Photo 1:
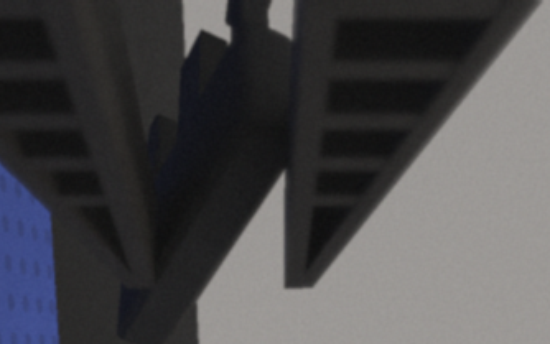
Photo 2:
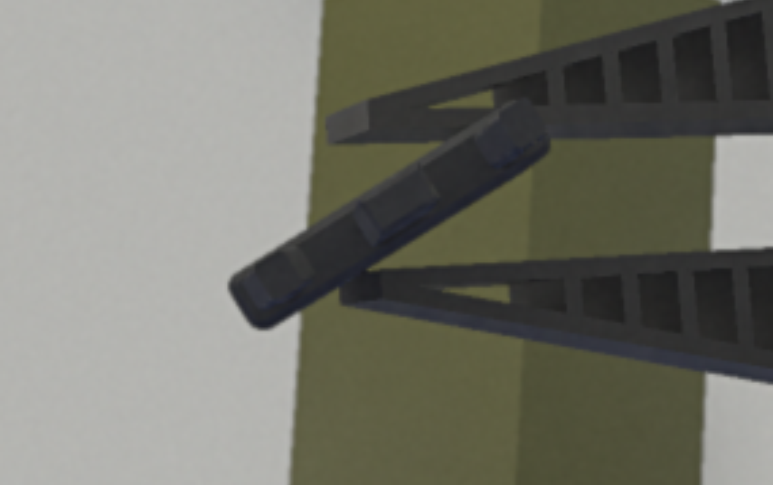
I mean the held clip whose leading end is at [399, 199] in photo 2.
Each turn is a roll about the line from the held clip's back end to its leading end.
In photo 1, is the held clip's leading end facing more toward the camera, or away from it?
Away

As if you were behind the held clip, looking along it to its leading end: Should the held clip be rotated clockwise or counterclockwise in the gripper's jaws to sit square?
Counterclockwise

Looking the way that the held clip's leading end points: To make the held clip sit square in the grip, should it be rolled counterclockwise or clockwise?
Counterclockwise
